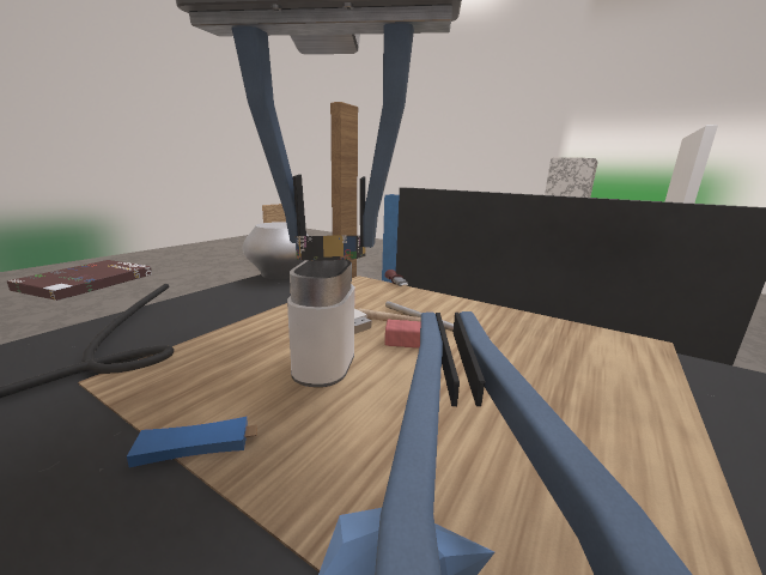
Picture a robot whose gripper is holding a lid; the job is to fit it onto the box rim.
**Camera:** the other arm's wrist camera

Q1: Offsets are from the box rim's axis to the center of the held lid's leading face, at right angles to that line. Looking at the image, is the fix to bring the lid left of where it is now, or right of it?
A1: The fix is to bring it left.

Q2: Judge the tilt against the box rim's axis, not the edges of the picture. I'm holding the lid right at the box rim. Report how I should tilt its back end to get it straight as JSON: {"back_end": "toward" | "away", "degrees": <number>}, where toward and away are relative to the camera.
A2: {"back_end": "toward", "degrees": 10}

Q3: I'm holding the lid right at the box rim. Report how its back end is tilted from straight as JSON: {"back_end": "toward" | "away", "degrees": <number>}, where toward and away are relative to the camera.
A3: {"back_end": "away", "degrees": 10}
